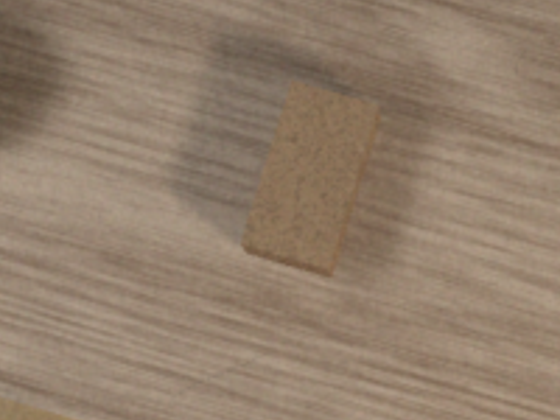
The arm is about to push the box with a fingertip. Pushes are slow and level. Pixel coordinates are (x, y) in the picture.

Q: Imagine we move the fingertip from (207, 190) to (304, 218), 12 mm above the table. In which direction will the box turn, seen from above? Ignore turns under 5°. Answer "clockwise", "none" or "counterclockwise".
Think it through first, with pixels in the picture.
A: In the picture, it goes mostly right.
The center of mass is at (311, 180).
The push's line passes below the center of mass.
Pushing right, below the center of mass, turns it counterclockwise.
Answer: counterclockwise
